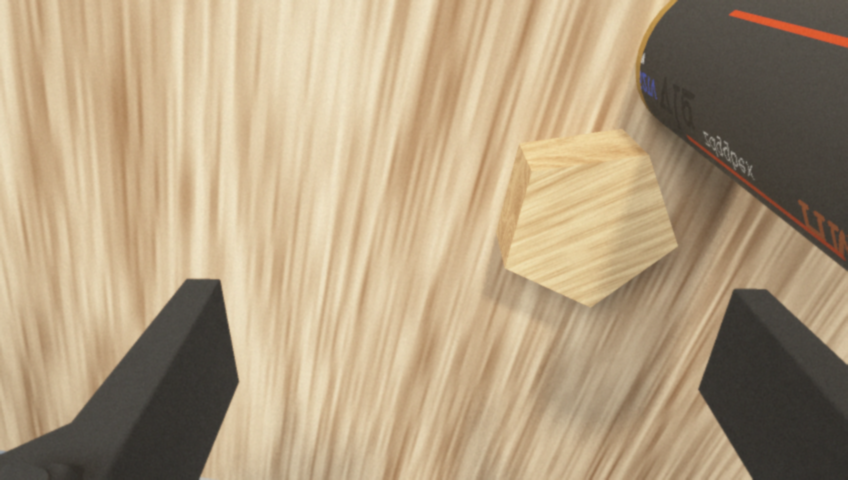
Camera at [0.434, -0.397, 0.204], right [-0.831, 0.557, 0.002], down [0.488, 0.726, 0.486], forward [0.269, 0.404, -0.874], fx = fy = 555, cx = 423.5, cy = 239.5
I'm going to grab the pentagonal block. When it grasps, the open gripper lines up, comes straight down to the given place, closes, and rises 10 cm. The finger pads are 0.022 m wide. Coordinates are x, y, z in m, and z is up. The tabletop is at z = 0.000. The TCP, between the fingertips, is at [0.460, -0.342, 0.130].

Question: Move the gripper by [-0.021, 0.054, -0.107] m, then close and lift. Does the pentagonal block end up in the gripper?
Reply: Yes.
